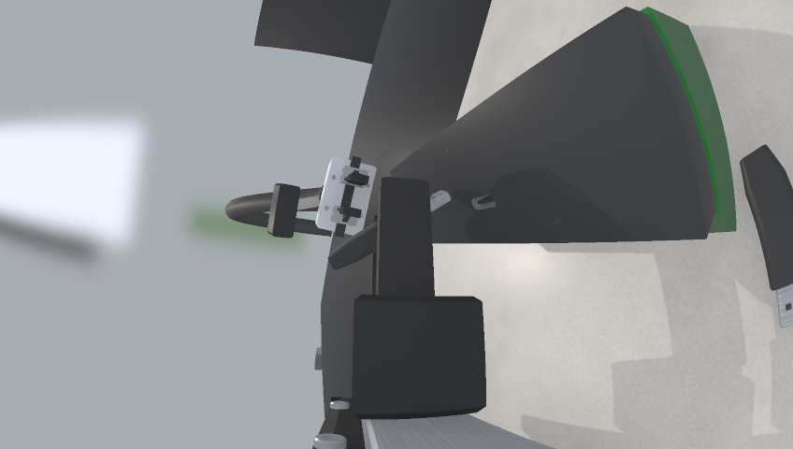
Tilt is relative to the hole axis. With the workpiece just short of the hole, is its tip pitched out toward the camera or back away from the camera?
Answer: Out toward the camera
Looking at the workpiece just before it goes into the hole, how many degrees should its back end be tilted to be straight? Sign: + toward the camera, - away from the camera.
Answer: +19°
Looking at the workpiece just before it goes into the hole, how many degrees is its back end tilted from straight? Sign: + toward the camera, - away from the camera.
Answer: -19°
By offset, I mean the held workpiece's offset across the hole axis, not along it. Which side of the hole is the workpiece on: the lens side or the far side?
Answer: the far side
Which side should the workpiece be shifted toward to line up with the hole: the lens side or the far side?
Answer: the lens side
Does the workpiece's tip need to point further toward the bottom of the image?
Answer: Yes
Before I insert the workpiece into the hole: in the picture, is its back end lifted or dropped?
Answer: Dropped
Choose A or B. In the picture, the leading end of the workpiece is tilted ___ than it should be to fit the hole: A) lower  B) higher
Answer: B
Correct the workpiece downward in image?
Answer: Yes
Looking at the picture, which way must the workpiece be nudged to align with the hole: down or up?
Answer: Down
